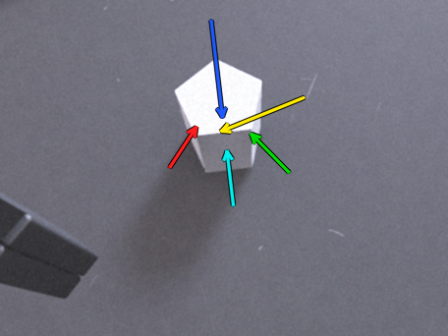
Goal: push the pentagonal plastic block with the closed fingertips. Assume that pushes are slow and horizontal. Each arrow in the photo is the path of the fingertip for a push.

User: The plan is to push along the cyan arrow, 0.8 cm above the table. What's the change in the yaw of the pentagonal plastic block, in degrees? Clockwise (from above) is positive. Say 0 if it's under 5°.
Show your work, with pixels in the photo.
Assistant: The push goes from (233, 205) to (227, 151).
In the photo, it goes mostly up.
The center of mass is at (223, 121). Projected to the push's height, it's at (224, 134).
The push's line passes through the center of mass.
Pushing up, through the center of mass, slides it with almost no turn.
Answer: 0
